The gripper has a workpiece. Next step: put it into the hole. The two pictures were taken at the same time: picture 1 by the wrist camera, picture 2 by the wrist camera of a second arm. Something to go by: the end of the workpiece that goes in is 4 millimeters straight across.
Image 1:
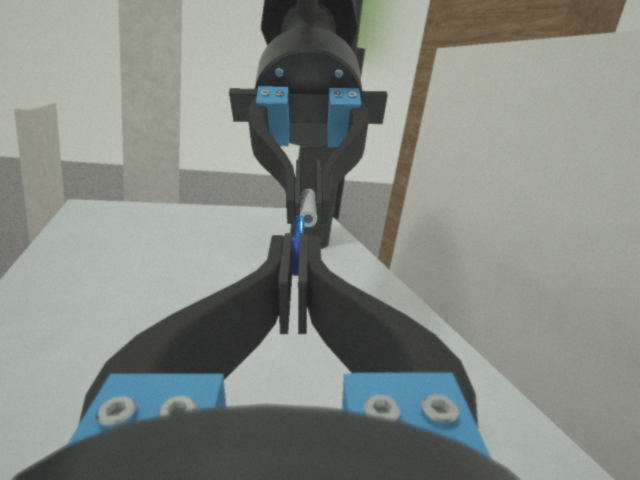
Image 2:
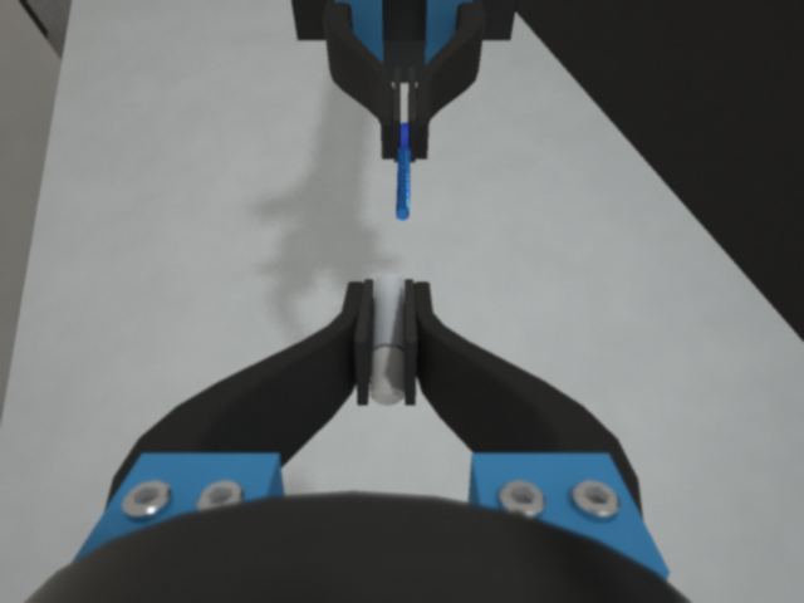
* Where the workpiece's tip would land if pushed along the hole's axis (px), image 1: (300, 204)
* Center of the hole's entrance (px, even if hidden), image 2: (389, 283)
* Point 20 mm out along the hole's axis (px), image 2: (390, 230)
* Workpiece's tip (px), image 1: (299, 219)
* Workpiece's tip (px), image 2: (402, 215)
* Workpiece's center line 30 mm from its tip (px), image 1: (296, 252)

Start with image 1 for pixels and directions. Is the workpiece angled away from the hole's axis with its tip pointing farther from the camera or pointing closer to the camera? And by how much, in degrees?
0.0°
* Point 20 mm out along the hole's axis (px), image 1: (308, 236)
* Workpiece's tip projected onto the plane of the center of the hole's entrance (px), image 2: (402, 266)
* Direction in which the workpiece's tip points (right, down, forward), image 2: [-0.02, 0.80, -0.61]

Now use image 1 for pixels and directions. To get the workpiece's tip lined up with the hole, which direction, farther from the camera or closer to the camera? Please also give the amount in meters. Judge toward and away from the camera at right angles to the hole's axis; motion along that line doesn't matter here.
Farther, 0.0069 m

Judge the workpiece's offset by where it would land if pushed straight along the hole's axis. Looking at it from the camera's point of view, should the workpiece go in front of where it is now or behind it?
behind
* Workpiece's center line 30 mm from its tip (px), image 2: (404, 149)
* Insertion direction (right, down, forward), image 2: [0.00, 0.80, -0.61]

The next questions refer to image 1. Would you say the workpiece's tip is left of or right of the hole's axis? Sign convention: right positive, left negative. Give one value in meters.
-0.0036
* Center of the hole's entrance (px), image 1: (308, 218)
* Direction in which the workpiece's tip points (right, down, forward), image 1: [-0.01, -0.41, 0.91]
